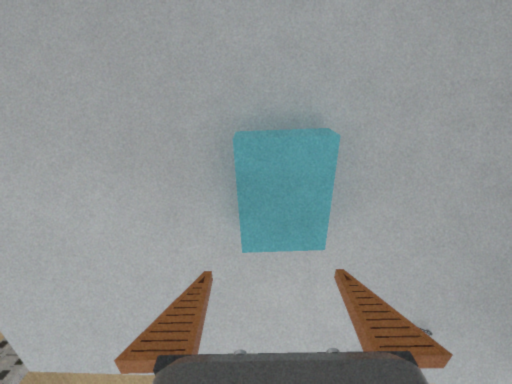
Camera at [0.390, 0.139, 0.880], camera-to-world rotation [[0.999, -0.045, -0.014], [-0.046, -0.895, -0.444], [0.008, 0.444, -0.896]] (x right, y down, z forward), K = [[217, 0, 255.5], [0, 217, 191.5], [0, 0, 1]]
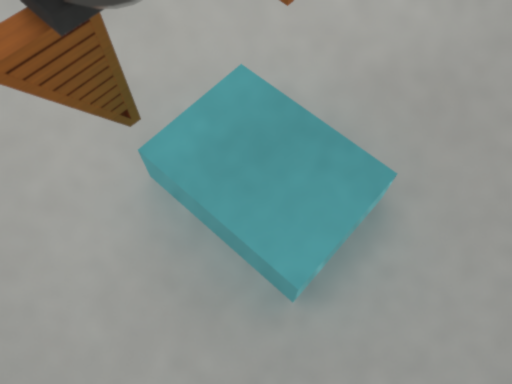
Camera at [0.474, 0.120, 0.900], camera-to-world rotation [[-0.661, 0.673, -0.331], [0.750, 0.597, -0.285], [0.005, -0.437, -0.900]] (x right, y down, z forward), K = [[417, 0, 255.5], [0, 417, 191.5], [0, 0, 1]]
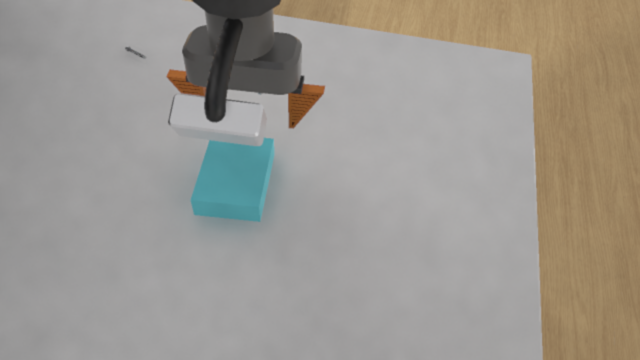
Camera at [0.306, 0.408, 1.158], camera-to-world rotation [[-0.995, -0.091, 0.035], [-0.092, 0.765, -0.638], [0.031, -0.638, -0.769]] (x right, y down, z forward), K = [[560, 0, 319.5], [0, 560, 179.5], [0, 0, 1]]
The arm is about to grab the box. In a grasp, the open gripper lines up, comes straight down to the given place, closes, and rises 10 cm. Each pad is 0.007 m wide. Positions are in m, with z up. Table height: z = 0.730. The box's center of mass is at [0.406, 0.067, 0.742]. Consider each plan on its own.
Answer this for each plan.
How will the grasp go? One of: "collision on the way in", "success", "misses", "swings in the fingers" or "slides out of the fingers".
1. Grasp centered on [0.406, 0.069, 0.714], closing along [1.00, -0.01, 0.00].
collision on the way in
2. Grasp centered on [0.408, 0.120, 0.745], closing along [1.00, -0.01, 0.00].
misses
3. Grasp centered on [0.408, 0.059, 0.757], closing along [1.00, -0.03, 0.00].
misses
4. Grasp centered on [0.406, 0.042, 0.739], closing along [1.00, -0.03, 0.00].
success
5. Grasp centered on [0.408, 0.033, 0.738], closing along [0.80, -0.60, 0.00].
collision on the way in
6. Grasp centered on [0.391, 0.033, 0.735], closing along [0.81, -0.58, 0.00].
slides out of the fingers
